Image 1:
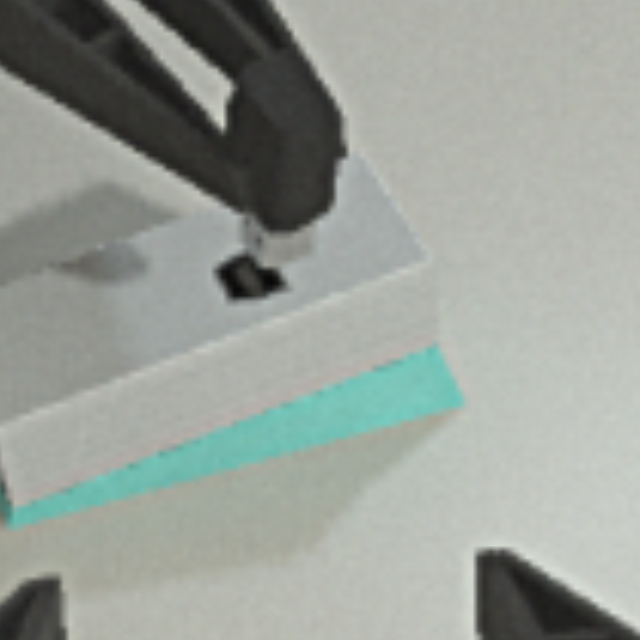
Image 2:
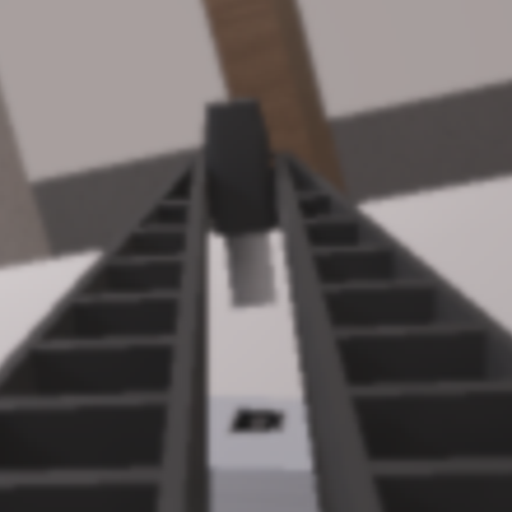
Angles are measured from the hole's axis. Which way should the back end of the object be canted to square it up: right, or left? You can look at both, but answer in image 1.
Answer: It should be canted left.
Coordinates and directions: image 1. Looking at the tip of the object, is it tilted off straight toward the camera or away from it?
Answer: Away
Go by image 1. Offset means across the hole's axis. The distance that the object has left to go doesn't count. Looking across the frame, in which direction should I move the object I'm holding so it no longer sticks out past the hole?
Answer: To the left.
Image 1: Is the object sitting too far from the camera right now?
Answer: No
